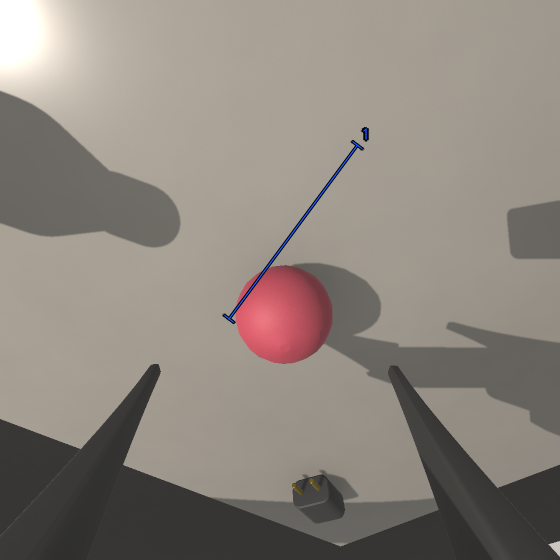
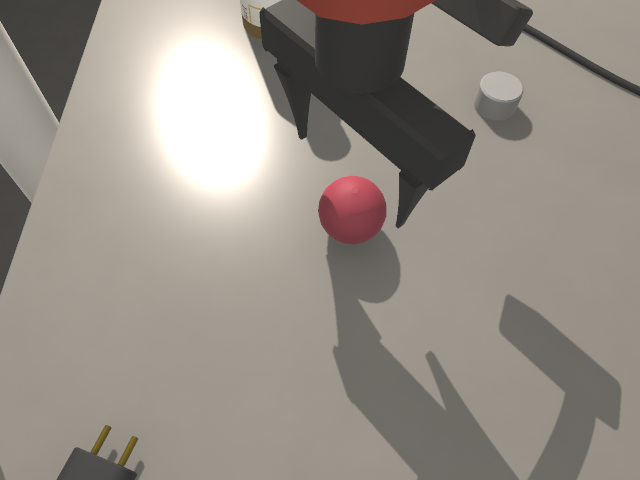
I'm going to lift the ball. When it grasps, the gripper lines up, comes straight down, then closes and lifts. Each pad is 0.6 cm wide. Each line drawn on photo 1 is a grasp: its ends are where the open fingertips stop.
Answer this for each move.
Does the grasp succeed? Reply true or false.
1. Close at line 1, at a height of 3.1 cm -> false
